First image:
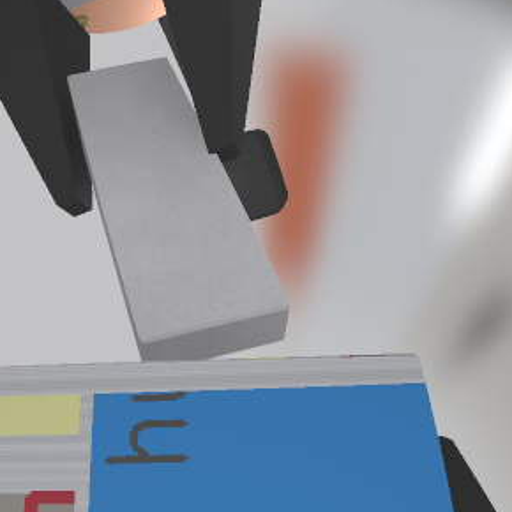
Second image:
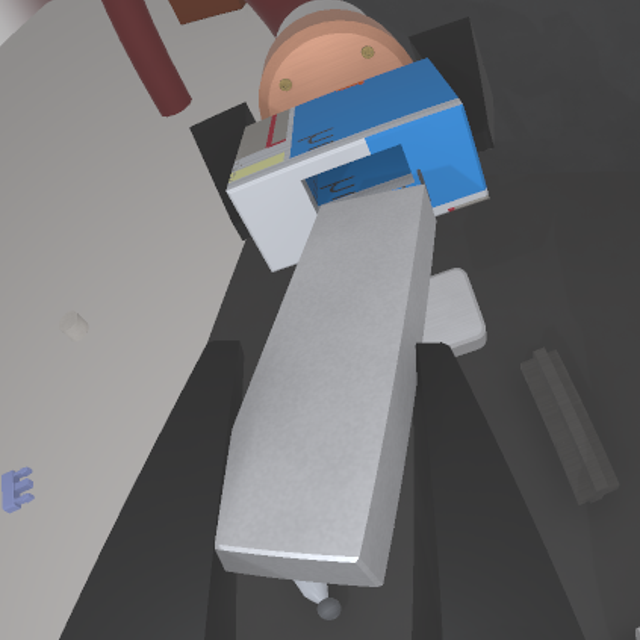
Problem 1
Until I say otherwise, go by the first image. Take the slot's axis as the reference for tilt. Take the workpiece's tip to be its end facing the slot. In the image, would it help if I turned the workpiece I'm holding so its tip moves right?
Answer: No
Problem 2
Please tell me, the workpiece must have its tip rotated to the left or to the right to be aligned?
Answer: To the left.
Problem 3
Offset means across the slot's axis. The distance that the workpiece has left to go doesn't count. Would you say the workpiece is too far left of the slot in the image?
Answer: No
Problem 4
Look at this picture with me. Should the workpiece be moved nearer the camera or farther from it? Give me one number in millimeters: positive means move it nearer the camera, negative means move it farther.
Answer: -3.1 mm
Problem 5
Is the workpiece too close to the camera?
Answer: Yes.
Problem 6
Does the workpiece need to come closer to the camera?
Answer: No.
